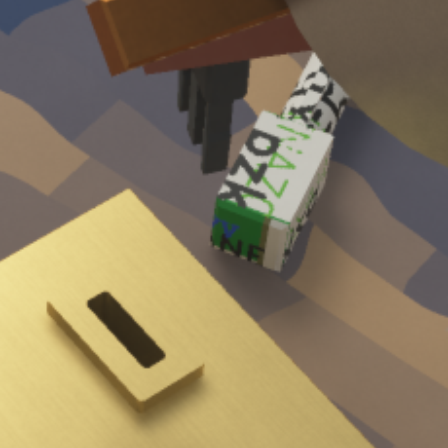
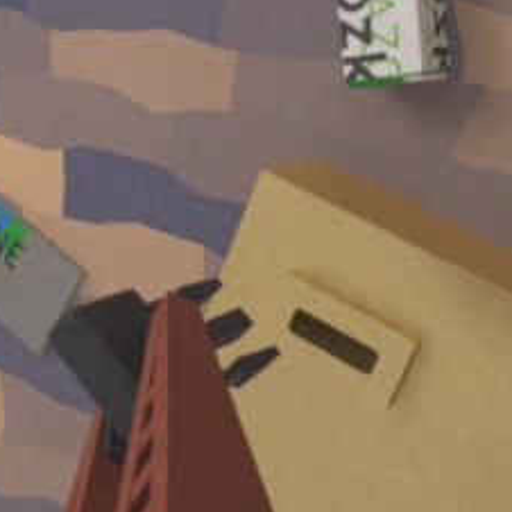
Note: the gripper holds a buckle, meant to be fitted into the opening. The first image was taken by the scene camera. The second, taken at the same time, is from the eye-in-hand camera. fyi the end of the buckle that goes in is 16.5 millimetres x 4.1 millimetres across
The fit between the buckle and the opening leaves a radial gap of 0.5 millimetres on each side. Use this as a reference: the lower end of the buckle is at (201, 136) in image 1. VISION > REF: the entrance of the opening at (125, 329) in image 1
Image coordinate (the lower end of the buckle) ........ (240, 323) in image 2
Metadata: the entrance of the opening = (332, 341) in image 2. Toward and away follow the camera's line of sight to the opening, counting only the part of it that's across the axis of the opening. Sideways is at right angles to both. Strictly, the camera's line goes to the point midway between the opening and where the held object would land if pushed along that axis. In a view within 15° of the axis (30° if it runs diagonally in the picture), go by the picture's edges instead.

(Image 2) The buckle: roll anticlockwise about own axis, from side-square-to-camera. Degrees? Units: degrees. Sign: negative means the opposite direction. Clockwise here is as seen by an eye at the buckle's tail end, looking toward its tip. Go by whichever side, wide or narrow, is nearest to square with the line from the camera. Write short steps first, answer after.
Across its tip, its midline runs from (208, 285) to (273, 361)
Square to the camera, that would run from (219, 277) to (261, 369)
So it's rolled about 19° anticlockwise
Answer: 19

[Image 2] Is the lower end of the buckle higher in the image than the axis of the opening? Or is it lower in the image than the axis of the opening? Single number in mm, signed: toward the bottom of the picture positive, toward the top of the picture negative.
-8.3

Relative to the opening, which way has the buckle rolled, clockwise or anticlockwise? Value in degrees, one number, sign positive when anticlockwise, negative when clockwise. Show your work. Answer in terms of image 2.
Across its tip, its midline runs from (208, 285) to (273, 361)
Matched to the opening, that would run from (199, 299) to (282, 347)
So it's rolled about 22° clockwise
Answer: -22

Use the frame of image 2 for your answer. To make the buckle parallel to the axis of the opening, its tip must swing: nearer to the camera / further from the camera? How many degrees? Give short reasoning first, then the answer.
If it were straight, the buckle would be seen about 30° from end-on
It's seen about 32° from end-on
Its tail end leans 32 - 30 = 2° further from the camera, so its tip points nearer to the camera
Answer: 2° further

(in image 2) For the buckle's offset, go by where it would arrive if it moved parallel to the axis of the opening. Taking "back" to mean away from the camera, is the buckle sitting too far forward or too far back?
too far forward

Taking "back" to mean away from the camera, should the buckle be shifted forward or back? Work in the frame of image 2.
back

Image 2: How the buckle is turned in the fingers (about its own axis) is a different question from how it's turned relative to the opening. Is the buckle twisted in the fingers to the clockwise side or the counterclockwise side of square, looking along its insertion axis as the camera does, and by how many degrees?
the clockwise side, 11 degrees

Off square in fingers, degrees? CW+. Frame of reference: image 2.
+11°
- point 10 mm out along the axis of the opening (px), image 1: (129, 295)
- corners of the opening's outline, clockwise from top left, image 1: (83, 302), (106, 289), (168, 356), (145, 370)
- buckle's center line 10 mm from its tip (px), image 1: (205, 98)
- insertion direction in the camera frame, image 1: [-0.09, 0.60, 0.79]
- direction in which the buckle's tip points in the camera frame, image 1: [-0.06, 0.58, 0.81]
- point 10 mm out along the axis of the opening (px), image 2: (308, 352)
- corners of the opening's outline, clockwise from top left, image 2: (296, 306), (380, 353), (369, 377), (286, 329)
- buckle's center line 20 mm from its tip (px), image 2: (168, 354)
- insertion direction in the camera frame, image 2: [0.60, -0.13, 0.79]
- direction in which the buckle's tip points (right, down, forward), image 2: [0.61, -0.17, 0.77]
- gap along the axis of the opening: 43.5 mm
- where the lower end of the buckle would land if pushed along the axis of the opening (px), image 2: (357, 279)
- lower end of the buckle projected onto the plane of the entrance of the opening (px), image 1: (180, 294)

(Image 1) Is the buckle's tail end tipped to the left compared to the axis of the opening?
yes

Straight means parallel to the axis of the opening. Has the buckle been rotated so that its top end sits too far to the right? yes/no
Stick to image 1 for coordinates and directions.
no

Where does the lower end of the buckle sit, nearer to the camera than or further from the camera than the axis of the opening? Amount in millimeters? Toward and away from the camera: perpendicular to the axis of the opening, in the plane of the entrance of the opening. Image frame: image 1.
8.8 mm further

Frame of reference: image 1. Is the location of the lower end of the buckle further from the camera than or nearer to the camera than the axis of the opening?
further
